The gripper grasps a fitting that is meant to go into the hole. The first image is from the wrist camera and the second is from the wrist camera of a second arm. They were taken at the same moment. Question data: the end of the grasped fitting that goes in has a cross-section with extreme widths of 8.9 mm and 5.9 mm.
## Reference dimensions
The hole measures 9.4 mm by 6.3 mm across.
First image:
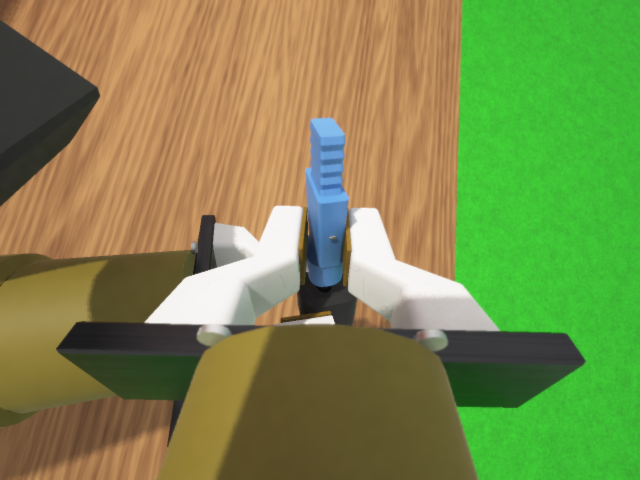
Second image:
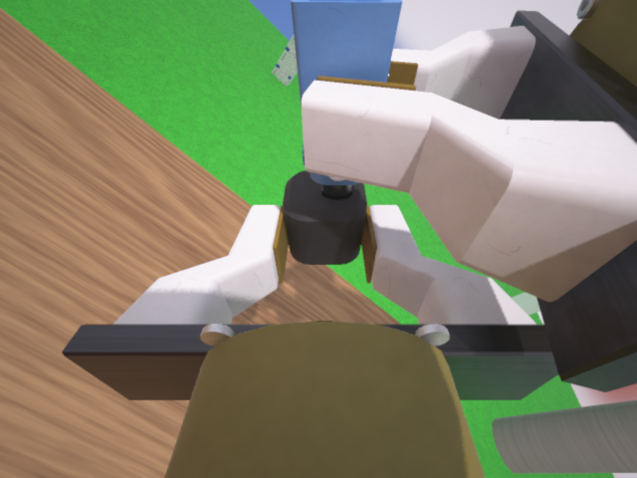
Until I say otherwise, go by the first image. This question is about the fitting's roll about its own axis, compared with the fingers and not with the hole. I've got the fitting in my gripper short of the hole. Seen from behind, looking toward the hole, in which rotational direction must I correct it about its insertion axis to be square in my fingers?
Clockwise

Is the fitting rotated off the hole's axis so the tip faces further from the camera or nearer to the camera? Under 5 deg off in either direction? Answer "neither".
neither

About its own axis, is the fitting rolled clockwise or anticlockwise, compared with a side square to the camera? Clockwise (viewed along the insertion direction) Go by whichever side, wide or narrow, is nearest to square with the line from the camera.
anticlockwise

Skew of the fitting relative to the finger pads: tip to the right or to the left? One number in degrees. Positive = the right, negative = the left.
0.0

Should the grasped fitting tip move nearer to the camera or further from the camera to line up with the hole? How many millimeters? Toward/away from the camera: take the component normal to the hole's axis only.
0.1 mm nearer
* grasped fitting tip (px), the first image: [323, 280]
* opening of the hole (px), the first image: [323, 282]
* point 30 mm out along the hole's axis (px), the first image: [324, 222]
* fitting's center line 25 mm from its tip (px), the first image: [324, 231]
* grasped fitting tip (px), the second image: [336, 189]
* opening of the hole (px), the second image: [336, 192]
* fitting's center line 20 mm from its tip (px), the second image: [339, 124]
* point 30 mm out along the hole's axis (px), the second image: [341, 84]
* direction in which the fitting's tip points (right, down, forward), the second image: [0.00, 0.66, 0.75]
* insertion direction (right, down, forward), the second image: [0.00, 0.66, 0.75]
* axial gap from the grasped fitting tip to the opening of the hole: 1.1 mm
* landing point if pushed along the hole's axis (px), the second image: [336, 192]
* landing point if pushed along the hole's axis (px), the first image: [323, 282]
